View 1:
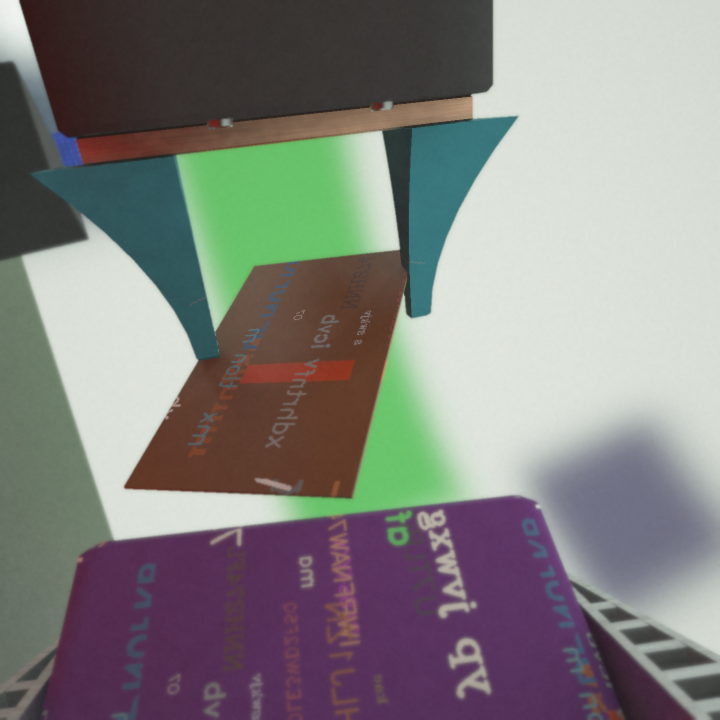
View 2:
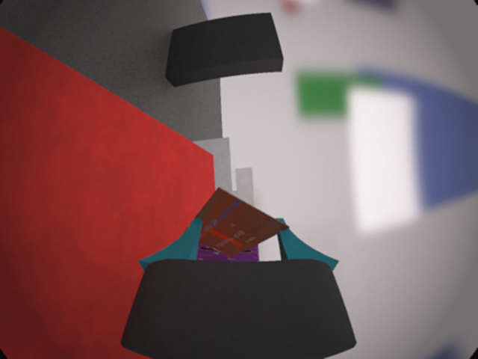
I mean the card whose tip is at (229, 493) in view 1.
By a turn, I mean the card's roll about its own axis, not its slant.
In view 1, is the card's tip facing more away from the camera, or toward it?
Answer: toward

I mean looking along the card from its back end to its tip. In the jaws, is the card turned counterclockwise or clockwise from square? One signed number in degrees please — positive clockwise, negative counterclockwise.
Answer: 15.6

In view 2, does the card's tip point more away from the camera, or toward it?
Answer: away

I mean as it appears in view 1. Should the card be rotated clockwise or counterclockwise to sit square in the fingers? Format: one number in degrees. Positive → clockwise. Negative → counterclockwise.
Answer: 15.6
